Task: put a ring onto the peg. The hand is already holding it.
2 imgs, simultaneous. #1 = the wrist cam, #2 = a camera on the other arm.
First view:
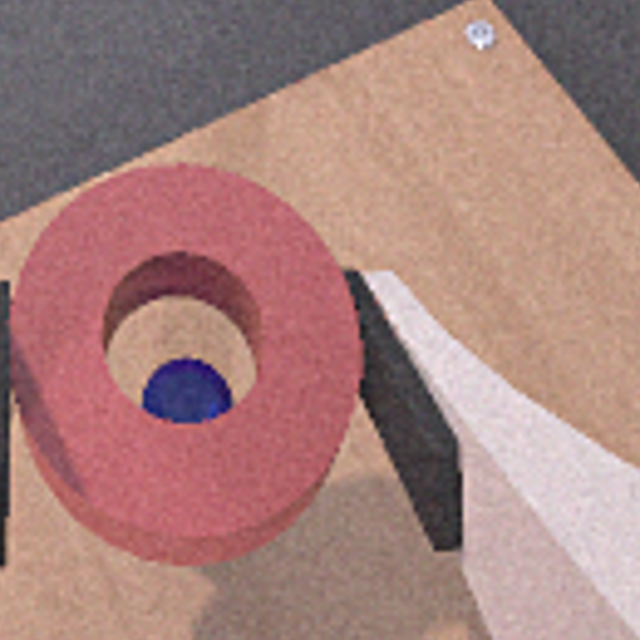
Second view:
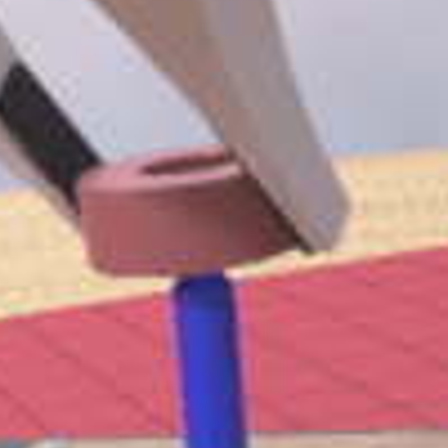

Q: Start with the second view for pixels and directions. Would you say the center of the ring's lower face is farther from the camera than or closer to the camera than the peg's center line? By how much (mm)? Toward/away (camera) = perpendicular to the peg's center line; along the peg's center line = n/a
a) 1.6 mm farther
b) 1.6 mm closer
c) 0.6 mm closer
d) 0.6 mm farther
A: a

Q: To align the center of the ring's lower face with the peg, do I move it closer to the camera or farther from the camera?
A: Closer

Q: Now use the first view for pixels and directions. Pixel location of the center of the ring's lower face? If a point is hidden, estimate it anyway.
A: (179, 375)

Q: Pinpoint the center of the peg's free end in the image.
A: (189, 399)

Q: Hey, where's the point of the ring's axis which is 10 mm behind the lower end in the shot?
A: (182, 341)

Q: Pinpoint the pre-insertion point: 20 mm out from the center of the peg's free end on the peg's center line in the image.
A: (202, 320)

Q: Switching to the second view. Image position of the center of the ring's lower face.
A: (199, 250)

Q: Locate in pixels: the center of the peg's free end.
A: (201, 271)

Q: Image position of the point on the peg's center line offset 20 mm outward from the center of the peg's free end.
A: (188, 124)

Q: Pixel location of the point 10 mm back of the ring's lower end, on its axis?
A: (189, 178)

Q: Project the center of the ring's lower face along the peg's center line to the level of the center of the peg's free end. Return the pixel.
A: (201, 268)

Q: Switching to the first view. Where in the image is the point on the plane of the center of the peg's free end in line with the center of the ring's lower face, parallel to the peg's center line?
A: (178, 384)
